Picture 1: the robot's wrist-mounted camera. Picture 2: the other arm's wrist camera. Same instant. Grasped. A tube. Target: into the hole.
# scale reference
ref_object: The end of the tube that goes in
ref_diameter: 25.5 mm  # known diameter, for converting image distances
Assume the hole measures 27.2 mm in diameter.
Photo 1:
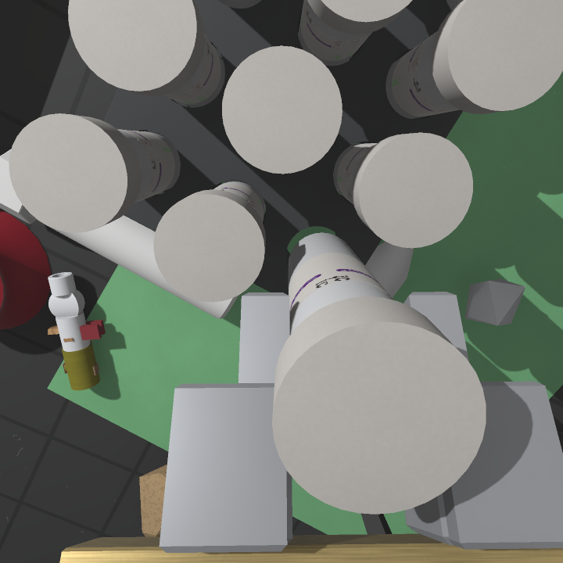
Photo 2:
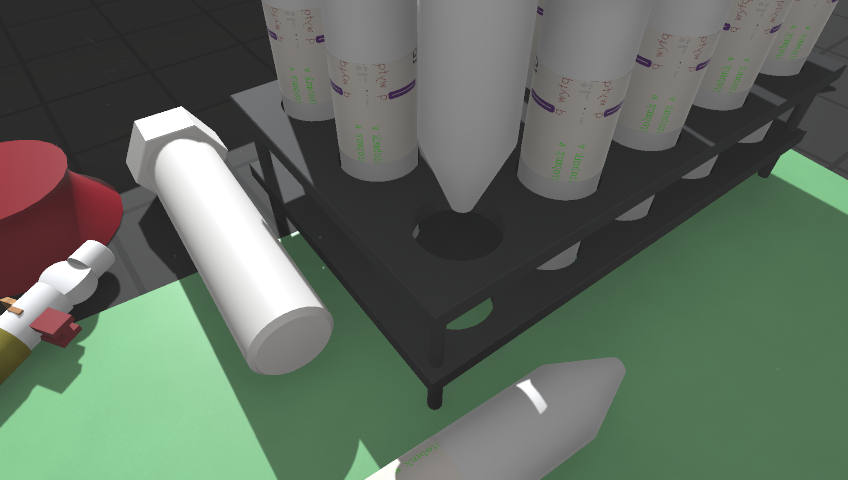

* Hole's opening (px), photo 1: (316, 256)
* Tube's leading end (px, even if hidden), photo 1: (317, 254)
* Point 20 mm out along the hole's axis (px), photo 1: (320, 268)
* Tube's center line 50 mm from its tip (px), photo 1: (327, 283)
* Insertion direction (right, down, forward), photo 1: [-0.01, -0.28, 0.96]
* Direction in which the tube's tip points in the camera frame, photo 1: [0.00, -0.22, 0.98]
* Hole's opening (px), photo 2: (458, 225)
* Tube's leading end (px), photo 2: (461, 205)
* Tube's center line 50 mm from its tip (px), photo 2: (475, 28)
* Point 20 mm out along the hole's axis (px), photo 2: (461, 170)
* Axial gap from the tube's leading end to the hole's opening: 5.9 mm
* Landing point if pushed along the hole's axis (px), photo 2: (460, 220)
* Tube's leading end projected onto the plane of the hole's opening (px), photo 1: (316, 251)

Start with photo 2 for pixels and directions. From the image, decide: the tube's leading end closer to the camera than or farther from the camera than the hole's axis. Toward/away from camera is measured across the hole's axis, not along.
Farther

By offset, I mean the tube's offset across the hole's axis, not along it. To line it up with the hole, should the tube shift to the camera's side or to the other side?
the camera's side

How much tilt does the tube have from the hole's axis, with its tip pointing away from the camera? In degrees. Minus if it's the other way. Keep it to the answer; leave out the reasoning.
-4
